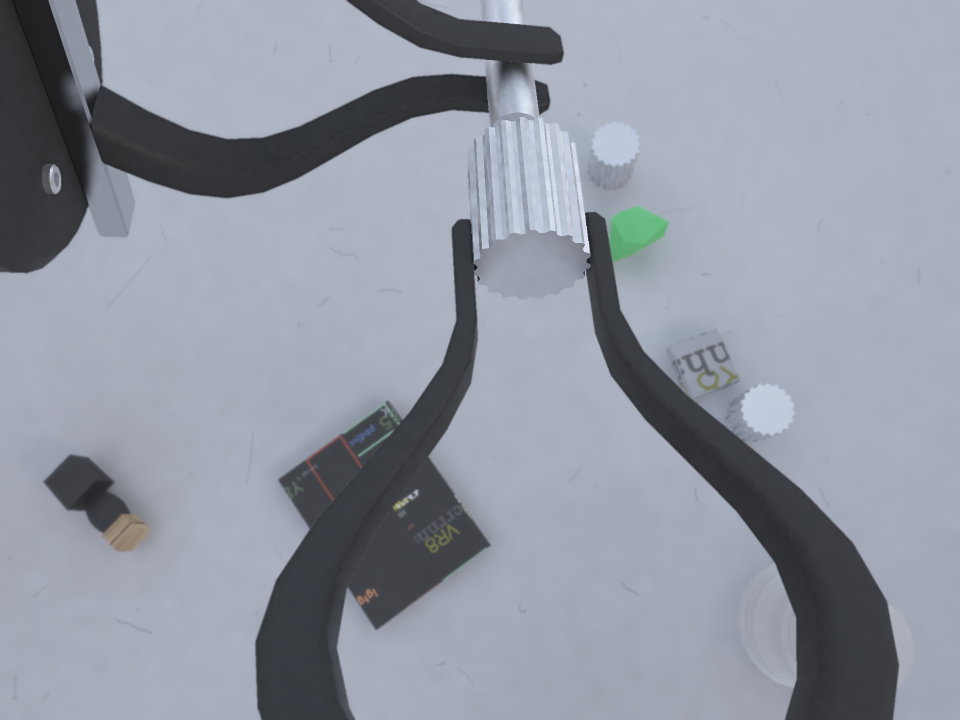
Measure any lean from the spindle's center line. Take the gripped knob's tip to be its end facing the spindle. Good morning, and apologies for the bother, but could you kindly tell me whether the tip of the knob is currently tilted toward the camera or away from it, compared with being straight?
Toward
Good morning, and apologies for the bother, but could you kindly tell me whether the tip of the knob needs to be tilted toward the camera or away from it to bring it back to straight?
Away
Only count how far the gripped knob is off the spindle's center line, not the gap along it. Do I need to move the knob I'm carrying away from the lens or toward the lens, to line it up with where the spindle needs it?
I need to move it away from the lens.
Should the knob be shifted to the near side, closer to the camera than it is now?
No
